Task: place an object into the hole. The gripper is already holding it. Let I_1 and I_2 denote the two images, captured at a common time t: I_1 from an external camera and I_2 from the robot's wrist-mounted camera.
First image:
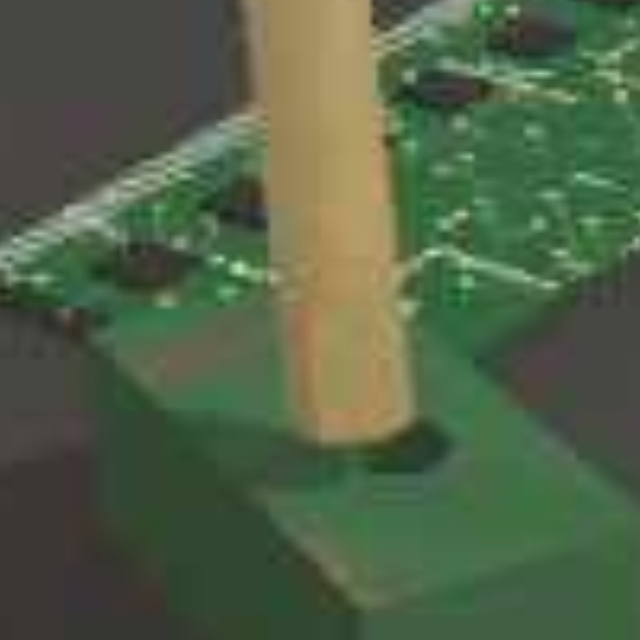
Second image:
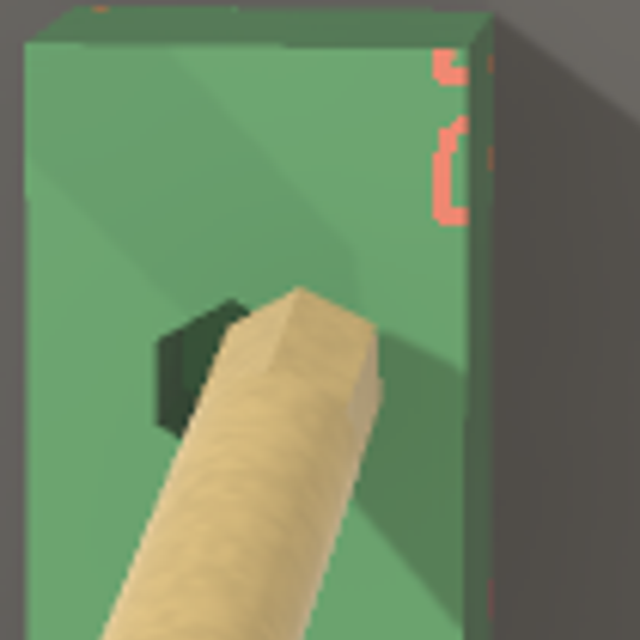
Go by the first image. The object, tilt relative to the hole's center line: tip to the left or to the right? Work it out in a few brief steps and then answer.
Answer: Tip at (352, 432)
20 mm back along its center line: (321, 138)
If it were straight, that would be at (346, 161)
The difference has a component of 24.5 px to the left
At about 15.29 px/mm, that's 24.5 / 15.29 = 1.6 mm
Its tail end leans asin(1.6 / 20) = 5° that way, so its tip points to the right
Answer: right
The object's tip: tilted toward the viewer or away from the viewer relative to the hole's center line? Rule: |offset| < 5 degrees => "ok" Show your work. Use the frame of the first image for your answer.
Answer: If it were straight, the object would be seen about 60° from end-on
It's seen about 75° from end-on
Its tail end leans 75 - 60 = 15° away from the viewer, so its tip points toward the viewer
Answer: toward
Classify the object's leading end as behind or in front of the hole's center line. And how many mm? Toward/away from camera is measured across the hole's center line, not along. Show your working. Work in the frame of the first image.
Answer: The first image: tip at (352, 432), hole at (394, 445)
The second image: tip at (307, 359), hole at (231, 383)
Let g be the gap along the axis, d the offset away from the first image's camera, and s the offset to the right in the first image
s ≈ -2.8 mm
In the first image it looks 0.9 mm out along the axis: 0.87 g + 0.5 d = 0.9
In the second image it looks -3.1 mm out along the axis: 0.23 g + 0.97 d + 0.11 s = -3.1
Solving: g = 3.1 mm, d = -3.6 mm
Answer: 3.6 mm in front
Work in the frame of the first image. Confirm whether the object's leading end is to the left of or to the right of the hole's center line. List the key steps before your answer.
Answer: Tip at (352, 432), hole at (394, 445)
Gap along the axis ≈ 3.1 mm
Pushed straight in, it lands at (353, 472)
Its miss has a component of 41.2 px to the left
Scale that way ≈ 14.86 px/mm
Offset = 41.2 / 14.86 = 2.8 mm
Answer: left
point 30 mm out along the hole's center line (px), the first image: (386, 40)
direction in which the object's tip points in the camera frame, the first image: [0.11, 0.99, 0.10]
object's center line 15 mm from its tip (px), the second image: (254, 499)
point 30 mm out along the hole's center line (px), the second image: (142, 511)
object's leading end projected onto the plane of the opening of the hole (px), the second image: (314, 348)
